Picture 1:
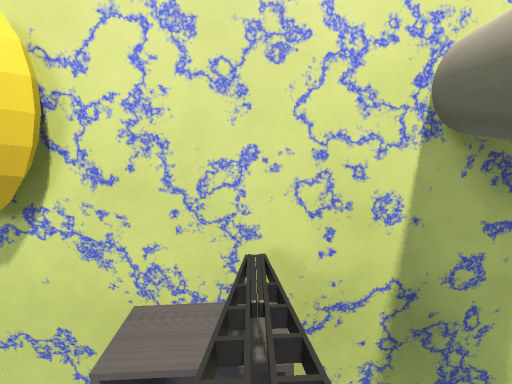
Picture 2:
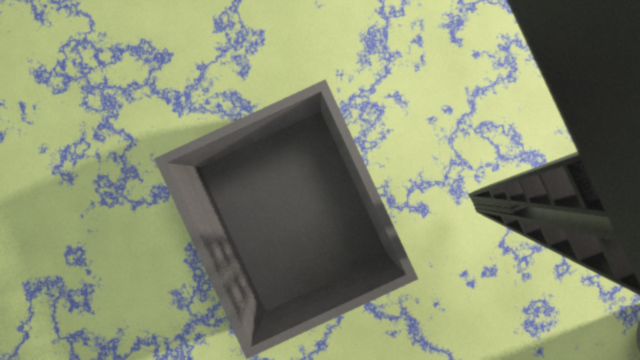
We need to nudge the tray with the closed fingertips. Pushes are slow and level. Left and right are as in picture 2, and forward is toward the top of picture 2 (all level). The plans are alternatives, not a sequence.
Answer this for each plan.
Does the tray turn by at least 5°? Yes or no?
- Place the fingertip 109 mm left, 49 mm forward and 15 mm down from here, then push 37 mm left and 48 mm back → Yes
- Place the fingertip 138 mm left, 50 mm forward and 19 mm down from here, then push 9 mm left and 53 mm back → Yes
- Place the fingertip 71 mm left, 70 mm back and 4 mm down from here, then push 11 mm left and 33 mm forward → No
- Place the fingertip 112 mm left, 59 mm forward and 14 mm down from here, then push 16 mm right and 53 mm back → No
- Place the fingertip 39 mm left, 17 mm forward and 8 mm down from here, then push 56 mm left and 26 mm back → No
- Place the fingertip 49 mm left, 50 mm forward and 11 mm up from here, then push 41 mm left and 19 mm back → Yes
